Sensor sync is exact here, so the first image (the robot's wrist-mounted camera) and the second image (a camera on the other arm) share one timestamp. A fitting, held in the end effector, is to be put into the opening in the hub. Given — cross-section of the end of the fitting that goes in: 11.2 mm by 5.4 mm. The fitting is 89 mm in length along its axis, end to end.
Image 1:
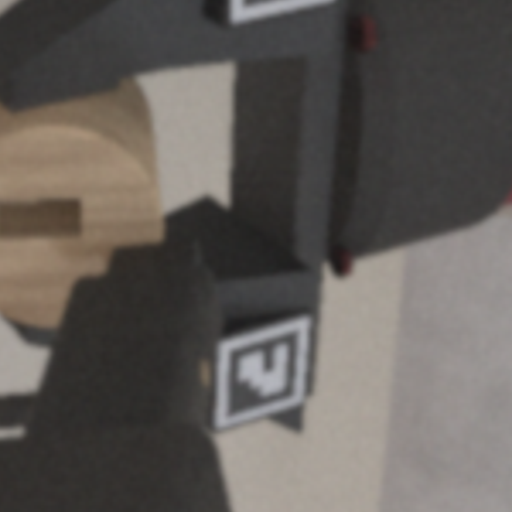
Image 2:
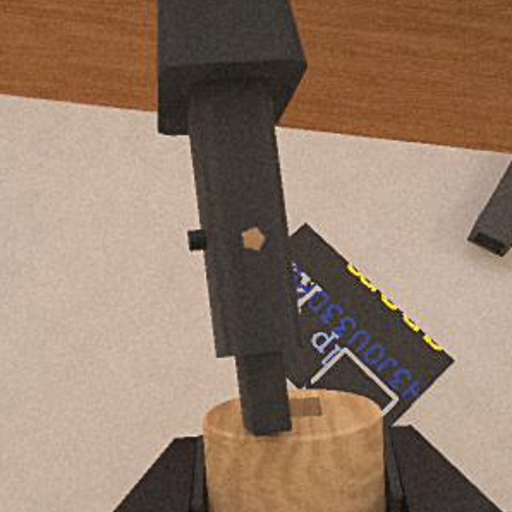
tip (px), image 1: (158, 258)
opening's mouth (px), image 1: (36, 219)
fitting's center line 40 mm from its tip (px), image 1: (108, 454)
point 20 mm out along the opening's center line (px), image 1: (31, 295)
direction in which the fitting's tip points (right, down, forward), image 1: [0.24, -0.63, 0.74]
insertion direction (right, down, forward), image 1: [0.07, -0.58, 0.81]
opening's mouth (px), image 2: (303, 406)
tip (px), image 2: (266, 429)
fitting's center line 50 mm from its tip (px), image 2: (224, 90)
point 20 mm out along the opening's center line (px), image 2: (296, 286)
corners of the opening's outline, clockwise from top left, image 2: (285, 398), (319, 396), (323, 415), (286, 417)
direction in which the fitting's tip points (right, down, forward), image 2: [0.13, 0.99, -0.06]
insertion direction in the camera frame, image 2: [0.06, 0.99, 0.12]
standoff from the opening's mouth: 1 mm
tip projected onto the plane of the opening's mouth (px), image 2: (267, 437)
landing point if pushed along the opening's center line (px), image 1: (158, 254)
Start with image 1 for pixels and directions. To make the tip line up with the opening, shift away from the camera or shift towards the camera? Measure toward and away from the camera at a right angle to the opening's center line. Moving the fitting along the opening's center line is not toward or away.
towards
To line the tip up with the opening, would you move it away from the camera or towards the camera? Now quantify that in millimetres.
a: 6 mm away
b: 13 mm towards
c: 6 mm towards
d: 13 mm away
c
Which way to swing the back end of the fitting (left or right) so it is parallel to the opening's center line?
right
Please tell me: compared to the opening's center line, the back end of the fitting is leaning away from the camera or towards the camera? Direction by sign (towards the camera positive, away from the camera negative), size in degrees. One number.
-4.2
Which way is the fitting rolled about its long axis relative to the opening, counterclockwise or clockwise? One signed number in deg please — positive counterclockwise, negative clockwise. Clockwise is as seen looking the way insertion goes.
11.4
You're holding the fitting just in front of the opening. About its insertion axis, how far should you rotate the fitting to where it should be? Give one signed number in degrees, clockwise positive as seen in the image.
+11.4°
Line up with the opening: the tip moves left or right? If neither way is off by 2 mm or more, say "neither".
left
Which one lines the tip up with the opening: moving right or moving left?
left
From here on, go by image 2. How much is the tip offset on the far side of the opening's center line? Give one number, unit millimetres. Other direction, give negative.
-16
